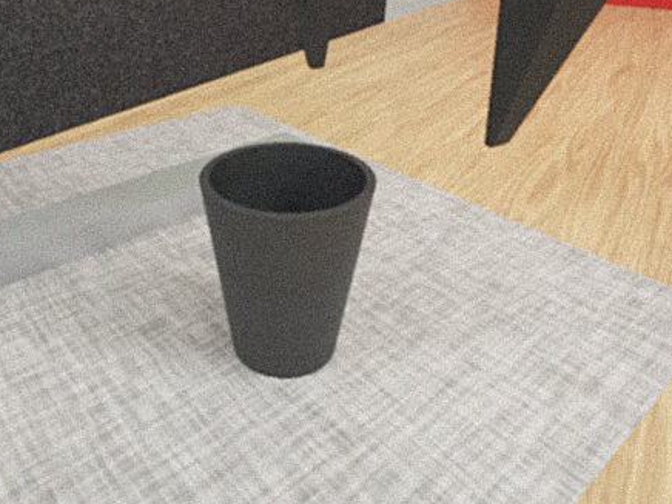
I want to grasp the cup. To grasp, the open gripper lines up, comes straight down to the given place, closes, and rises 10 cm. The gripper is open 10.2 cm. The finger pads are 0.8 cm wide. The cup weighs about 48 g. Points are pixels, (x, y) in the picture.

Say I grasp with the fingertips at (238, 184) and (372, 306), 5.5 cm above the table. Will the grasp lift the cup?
Yes
